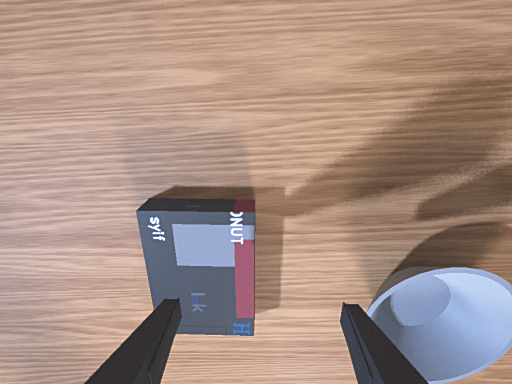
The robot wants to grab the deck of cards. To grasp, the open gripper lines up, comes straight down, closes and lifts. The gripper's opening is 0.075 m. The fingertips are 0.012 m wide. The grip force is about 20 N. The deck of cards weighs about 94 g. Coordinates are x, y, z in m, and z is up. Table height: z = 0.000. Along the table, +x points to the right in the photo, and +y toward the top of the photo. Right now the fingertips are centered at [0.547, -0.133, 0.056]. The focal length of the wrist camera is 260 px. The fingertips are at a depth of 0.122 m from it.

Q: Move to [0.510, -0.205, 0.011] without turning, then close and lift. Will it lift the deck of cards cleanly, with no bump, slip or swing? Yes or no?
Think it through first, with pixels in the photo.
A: Open fingertips: [160, 333] and [261, 336]
Their height above the table: 0.011 m
Way in: clear.
Between the pads: nothing. They close 0.004 m to the side of it.
Answer: No
